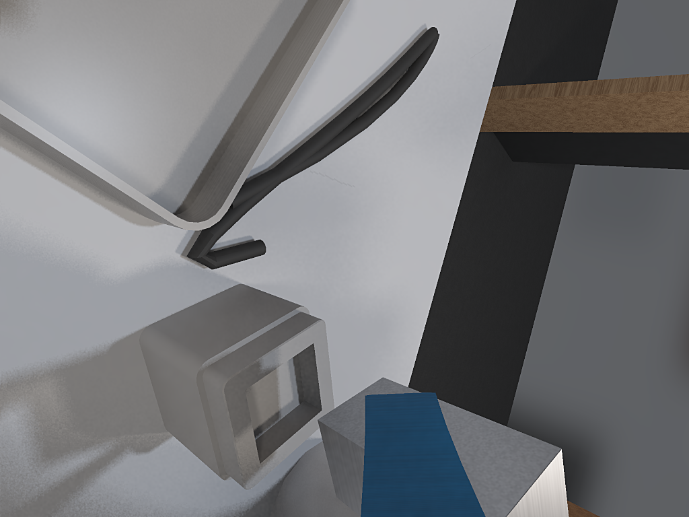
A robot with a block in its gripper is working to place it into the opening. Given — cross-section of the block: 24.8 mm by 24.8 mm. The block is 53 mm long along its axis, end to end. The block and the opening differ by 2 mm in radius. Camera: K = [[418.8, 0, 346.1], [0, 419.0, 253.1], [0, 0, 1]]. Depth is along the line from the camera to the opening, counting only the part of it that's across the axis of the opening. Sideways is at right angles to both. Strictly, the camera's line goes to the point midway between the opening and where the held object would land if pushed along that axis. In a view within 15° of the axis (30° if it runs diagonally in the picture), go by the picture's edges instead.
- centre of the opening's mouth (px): (287, 401)
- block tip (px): (360, 434)
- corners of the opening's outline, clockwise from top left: (245, 390), (313, 342), (322, 410), (260, 463)
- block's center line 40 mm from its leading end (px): (479, 504)
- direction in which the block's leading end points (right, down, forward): [-0.62, -0.04, 0.78]
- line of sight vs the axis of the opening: 51.8 degrees
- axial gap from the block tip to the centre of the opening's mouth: 27.4 mm
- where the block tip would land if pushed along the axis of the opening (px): (295, 397)
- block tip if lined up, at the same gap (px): (352, 439)
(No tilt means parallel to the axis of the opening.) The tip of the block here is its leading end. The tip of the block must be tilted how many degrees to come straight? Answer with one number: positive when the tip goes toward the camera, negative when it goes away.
+14.8°
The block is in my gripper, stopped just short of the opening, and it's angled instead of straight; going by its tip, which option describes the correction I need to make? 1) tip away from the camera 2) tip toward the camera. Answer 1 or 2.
2
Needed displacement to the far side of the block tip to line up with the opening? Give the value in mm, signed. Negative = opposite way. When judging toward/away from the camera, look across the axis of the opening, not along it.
-2.6
